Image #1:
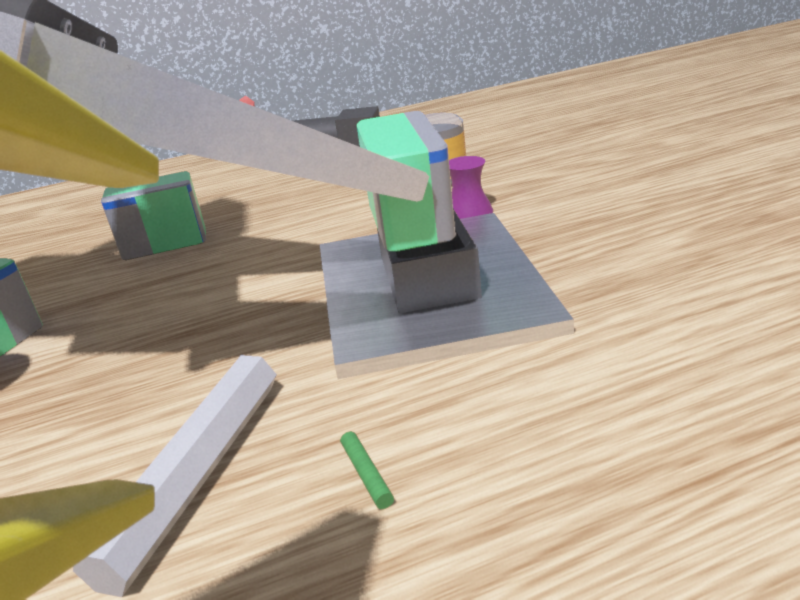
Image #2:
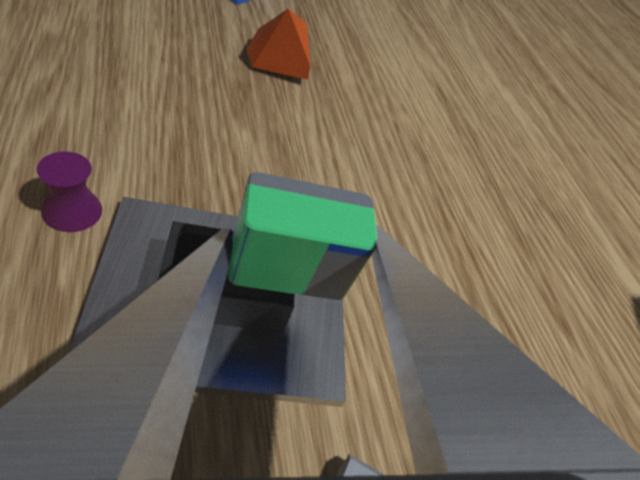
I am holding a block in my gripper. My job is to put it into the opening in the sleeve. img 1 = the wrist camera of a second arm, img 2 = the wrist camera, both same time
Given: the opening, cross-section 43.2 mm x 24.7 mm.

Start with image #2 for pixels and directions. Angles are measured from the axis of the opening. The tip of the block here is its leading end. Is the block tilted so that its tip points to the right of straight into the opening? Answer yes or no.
no
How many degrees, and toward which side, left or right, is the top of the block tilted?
2 degrees, right
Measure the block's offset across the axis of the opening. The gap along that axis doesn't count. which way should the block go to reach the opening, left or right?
left
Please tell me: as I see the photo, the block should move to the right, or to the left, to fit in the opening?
To the left
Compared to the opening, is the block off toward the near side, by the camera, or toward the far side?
Toward the near side, 4 mm.
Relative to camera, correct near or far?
Far
